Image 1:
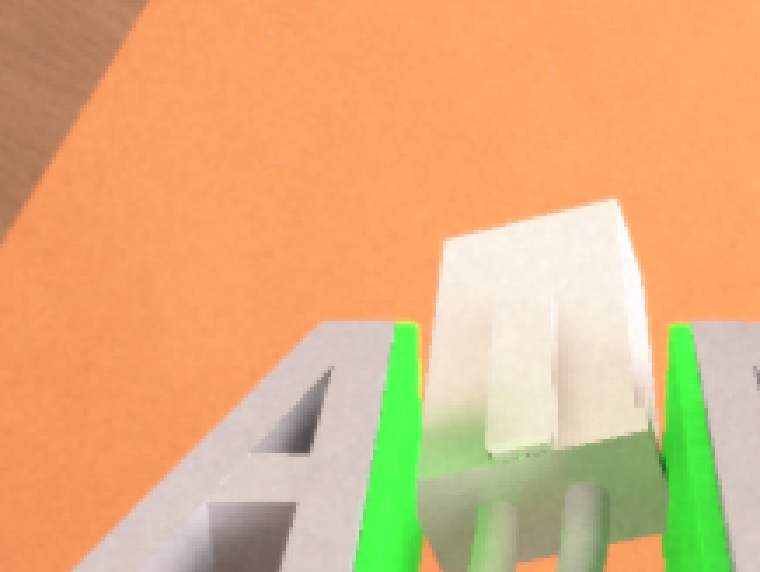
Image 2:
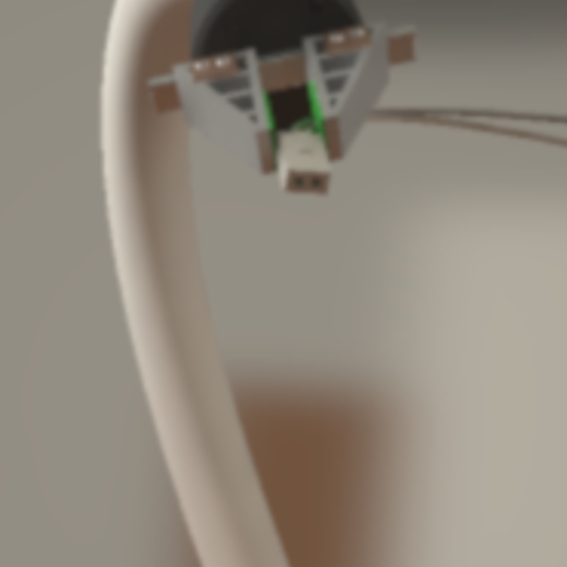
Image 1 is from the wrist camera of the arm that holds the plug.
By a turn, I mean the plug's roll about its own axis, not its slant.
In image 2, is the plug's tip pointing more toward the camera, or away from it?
Toward
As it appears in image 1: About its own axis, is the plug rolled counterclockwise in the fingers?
Yes
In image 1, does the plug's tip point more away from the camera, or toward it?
Away
